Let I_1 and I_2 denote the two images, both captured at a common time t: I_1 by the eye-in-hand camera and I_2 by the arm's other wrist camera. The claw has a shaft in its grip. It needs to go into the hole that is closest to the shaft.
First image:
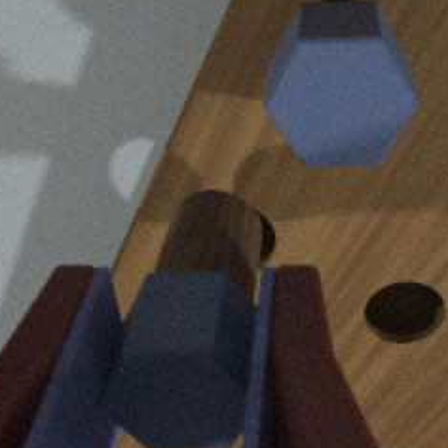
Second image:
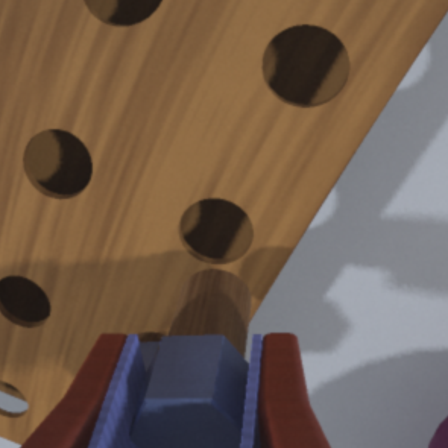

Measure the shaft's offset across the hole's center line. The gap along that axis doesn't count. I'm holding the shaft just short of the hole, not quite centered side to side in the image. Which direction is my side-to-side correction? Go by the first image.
Rightward.
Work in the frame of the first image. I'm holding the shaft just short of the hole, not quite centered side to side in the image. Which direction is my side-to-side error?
Leftward.
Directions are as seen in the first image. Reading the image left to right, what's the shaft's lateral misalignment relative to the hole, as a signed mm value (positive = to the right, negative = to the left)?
-3 mm
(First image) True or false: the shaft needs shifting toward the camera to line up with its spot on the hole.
False
